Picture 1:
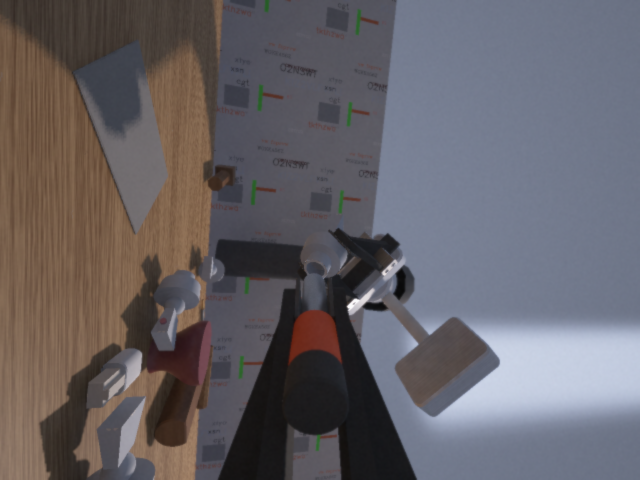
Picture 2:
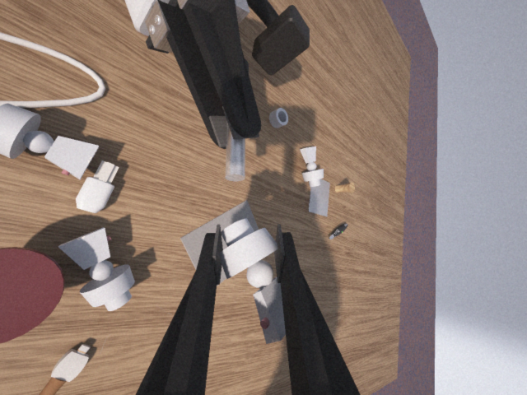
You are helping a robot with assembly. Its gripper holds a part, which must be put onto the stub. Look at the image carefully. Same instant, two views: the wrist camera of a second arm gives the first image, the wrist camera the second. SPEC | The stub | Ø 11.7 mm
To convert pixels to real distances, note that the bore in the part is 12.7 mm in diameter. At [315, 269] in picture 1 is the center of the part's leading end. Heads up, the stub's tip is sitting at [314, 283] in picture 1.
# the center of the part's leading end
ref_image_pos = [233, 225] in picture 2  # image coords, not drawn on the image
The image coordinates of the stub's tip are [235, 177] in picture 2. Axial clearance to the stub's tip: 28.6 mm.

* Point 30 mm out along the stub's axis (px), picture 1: [313, 267]
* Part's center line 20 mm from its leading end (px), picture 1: [324, 252]
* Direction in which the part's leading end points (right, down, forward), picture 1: [-0.31, 0.51, -0.80]
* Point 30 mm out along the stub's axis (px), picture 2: [234, 228]
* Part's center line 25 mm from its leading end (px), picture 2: [256, 267]
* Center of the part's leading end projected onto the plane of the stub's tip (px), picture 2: [234, 177]
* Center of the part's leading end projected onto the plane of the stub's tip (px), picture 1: [315, 285]
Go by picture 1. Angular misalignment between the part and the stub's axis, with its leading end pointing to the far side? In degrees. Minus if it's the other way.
21.8
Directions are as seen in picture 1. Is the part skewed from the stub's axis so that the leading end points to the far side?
Yes
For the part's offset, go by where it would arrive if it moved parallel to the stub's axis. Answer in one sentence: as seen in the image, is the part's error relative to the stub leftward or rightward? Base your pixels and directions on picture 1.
Its error is rightward.
